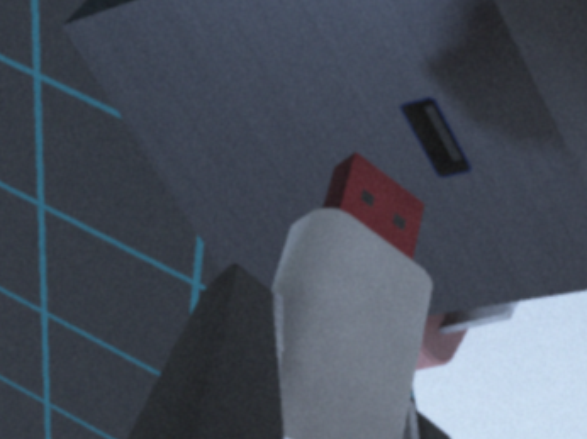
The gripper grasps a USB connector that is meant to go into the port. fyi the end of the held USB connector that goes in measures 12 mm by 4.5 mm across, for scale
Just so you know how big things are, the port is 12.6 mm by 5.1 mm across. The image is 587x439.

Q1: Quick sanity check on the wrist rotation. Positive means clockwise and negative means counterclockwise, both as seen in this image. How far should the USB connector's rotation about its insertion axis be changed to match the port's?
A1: 19°
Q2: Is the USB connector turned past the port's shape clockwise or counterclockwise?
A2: counterclockwise
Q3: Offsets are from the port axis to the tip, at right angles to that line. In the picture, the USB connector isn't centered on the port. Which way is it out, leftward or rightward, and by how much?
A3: Leftward, 4 mm
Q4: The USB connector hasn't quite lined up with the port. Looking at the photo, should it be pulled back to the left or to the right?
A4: It should be pulled back to the right.
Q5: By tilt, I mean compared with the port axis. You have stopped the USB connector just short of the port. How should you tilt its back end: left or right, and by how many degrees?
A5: Left, 9°
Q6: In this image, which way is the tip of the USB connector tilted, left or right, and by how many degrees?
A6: Left, 9 degrees
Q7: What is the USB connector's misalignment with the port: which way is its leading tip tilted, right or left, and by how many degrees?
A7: Left, 9 degrees
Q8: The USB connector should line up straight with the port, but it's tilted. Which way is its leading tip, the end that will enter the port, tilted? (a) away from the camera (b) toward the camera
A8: b
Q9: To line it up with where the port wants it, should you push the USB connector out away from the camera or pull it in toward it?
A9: Push out
